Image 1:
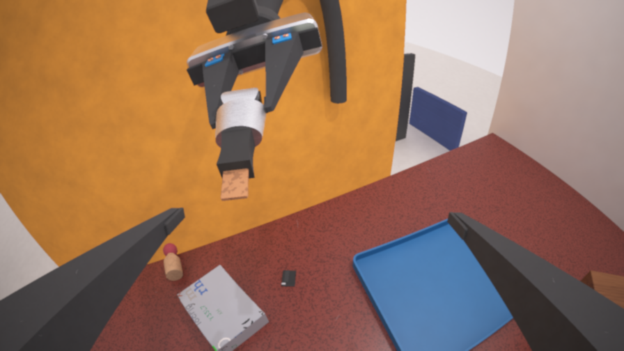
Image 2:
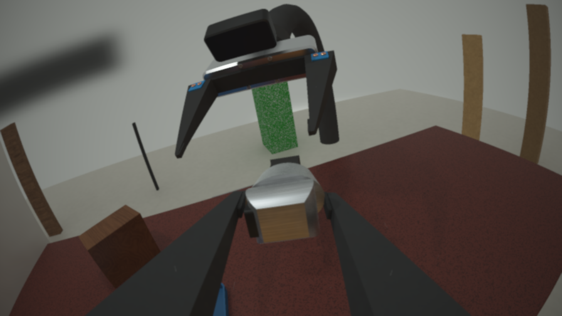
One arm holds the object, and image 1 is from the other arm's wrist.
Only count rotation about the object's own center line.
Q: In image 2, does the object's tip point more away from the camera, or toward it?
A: Away

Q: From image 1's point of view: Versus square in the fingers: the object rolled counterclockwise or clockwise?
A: Clockwise

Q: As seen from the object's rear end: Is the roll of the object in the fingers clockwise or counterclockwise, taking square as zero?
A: Counterclockwise

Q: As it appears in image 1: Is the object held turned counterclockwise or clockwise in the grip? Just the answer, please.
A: Clockwise

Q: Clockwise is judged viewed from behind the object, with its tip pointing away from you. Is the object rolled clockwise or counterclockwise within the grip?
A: Counterclockwise
